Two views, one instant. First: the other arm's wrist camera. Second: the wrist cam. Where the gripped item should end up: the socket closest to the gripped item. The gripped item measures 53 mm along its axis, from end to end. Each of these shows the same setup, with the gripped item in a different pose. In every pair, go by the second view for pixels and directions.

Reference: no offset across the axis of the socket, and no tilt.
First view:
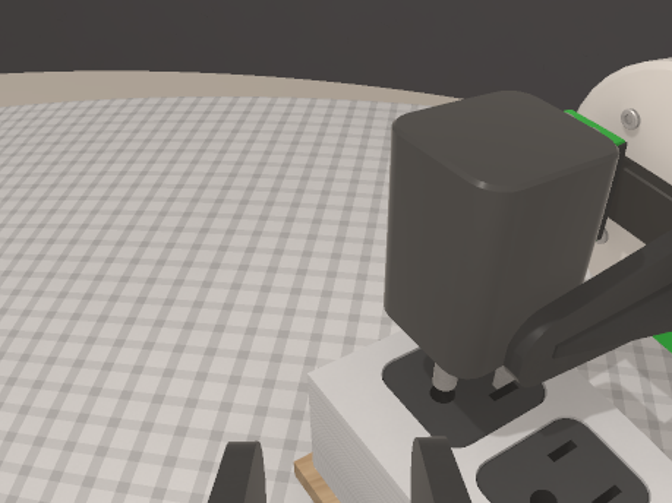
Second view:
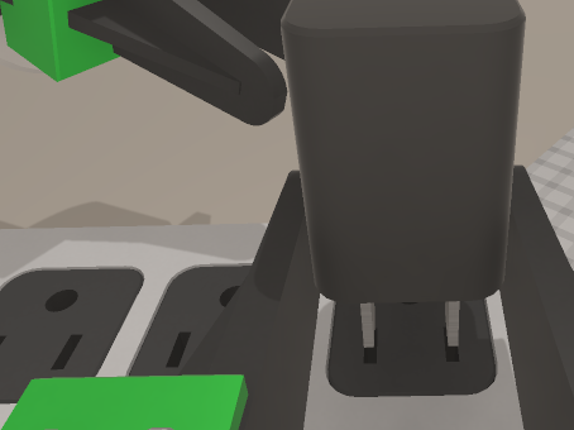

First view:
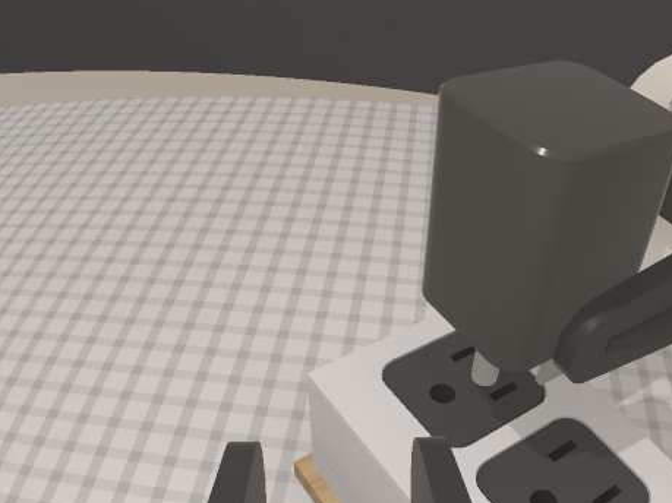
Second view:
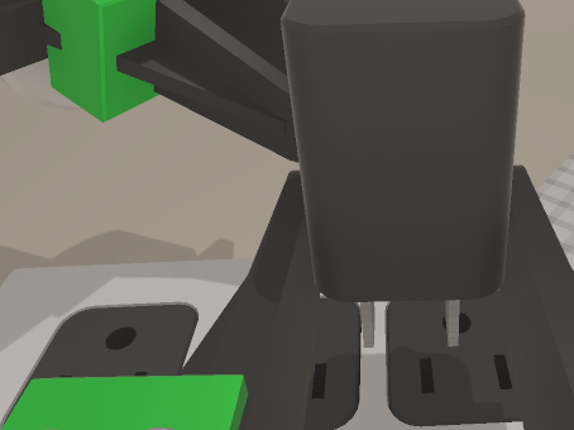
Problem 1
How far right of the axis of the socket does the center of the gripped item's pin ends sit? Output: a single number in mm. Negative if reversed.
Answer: -8.5
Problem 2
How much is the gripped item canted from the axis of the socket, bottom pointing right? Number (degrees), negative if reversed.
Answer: 0.0
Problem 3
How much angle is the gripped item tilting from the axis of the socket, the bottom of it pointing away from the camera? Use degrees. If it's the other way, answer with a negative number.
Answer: 0.0
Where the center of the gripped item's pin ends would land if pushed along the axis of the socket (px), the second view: (411, 356)
